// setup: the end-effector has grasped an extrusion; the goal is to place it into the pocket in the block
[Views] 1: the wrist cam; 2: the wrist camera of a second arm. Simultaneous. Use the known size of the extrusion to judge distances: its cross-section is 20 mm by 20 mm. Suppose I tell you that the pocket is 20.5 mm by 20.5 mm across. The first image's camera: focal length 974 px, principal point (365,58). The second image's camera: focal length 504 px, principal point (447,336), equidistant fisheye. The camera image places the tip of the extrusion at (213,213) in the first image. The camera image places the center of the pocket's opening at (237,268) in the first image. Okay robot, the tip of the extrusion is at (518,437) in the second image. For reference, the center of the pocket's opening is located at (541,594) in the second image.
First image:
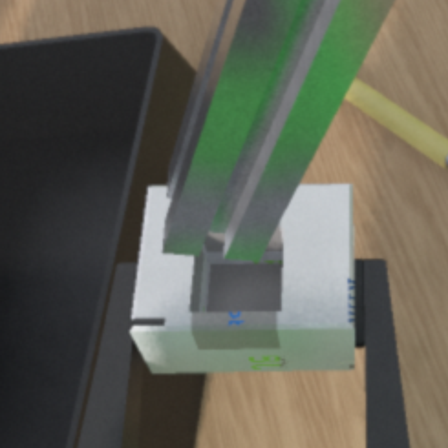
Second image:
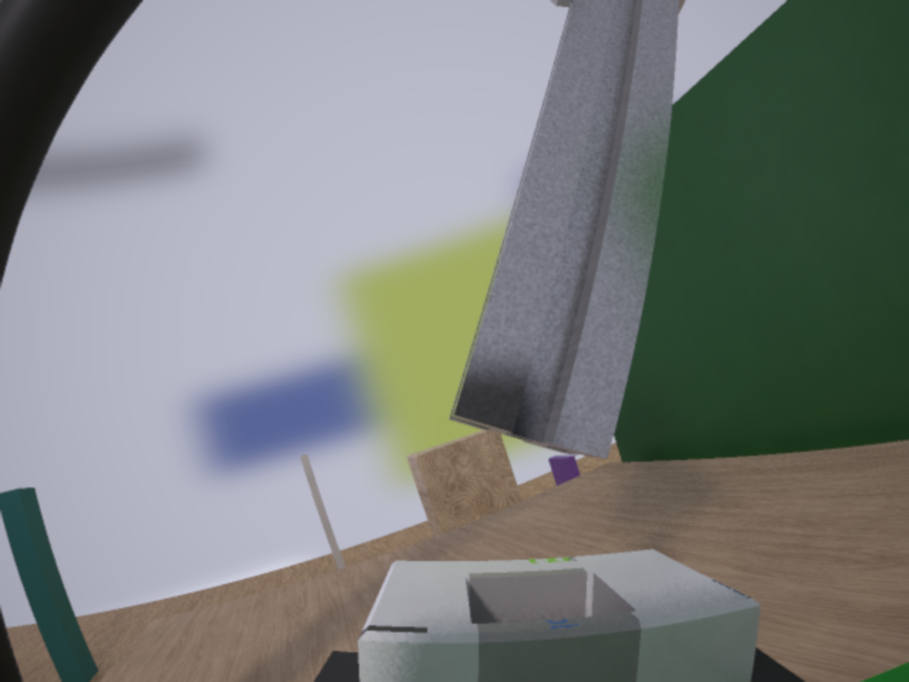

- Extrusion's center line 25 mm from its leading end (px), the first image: (236,155)
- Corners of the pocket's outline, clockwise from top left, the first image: (196,228), (284,227), (281,311), (188,312)
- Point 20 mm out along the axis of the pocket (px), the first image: (228,229)
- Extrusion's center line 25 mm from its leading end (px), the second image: (562,275)
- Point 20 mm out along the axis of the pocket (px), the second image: (543,454)
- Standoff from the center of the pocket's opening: 22.3 mm
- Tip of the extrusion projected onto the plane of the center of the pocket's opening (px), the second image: (517,590)
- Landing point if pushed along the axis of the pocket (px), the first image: (225,258)
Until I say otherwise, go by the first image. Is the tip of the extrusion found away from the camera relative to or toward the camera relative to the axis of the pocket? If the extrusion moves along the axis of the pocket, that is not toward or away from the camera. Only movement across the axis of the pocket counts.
Away
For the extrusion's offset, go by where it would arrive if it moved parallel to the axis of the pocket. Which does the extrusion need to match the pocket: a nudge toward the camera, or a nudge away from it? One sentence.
It needs a nudge toward the camera.
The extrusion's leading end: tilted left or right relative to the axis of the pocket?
Left
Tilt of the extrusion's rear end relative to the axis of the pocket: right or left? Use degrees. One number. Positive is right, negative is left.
16.4
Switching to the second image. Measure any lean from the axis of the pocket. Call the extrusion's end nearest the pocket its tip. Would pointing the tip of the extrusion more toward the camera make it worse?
Yes
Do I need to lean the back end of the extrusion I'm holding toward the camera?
Yes.
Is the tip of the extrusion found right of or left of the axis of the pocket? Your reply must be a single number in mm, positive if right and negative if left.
-3.4
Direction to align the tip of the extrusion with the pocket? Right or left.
Right
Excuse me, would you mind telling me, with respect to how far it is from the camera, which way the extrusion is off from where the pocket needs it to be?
Too far from the camera
